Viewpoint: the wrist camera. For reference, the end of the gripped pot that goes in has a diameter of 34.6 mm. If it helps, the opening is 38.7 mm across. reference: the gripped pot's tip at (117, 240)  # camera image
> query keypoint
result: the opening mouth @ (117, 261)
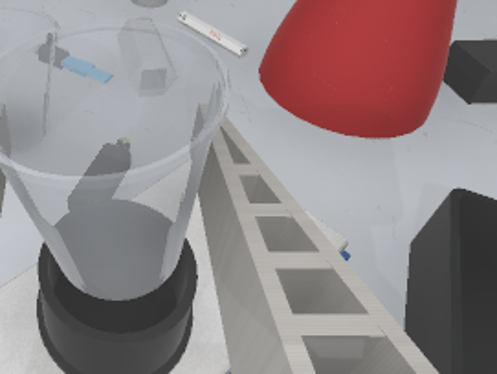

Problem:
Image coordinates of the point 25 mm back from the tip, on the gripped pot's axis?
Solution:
(109, 180)
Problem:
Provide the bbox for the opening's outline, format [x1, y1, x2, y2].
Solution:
[47, 205, 187, 333]
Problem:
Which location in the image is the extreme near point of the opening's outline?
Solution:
(112, 332)
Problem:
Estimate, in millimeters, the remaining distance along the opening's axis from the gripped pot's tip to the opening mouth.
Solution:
4.3 mm
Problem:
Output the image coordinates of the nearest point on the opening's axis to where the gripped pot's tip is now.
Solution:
(117, 253)
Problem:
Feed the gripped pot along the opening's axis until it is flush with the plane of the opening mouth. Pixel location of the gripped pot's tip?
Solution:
(117, 249)
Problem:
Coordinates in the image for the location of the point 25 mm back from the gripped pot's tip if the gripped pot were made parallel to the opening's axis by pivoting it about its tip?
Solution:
(121, 181)
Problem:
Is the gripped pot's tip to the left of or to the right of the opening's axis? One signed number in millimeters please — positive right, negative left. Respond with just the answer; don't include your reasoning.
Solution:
-0.3
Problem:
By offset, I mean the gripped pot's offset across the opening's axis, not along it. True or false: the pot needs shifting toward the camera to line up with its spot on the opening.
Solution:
True
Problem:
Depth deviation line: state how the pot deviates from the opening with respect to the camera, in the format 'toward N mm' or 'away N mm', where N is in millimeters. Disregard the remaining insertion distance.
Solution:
away 4.0 mm
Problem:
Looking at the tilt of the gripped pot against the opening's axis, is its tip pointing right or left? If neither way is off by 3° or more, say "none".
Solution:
Right
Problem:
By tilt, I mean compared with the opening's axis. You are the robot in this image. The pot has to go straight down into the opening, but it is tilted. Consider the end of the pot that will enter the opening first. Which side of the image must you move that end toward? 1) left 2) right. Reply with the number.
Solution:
1
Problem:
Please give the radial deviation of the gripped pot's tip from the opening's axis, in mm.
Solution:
4.0
